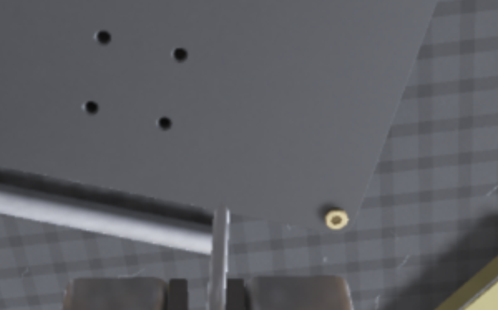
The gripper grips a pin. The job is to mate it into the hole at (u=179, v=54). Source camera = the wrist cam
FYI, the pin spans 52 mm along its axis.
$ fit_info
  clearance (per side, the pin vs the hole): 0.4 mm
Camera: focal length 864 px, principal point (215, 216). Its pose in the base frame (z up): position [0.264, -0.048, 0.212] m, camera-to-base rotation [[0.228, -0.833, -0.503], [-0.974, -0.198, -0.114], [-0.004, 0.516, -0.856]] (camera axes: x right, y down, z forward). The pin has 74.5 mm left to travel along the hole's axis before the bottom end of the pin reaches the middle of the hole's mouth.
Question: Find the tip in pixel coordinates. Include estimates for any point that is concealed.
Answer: (222, 202)

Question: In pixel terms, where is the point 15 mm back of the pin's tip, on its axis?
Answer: (219, 254)

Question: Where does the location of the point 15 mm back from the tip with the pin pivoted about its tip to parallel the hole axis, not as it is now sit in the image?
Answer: (222, 254)

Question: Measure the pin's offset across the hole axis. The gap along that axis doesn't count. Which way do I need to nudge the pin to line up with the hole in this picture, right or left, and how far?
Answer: Left, 9.7 mm

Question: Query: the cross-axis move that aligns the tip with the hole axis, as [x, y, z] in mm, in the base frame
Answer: [-5.4, 8.9, 0.0]

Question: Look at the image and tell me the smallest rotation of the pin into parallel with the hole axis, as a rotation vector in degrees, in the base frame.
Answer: [2, 0, 0]

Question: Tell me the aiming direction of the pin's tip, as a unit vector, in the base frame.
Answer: [0.01, -0.03, -1.00]

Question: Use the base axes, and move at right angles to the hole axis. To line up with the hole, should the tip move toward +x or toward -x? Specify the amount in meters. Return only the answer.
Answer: -x, 0.0054 m

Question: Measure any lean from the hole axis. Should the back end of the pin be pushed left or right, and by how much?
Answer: Right, 2°

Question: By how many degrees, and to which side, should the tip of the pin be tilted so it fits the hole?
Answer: 2° to the left

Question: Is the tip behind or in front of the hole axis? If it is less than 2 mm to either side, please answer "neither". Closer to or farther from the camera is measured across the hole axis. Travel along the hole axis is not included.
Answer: In front

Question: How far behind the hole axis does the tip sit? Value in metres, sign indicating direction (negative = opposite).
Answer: -0.0038

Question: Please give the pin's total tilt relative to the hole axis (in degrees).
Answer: 2°
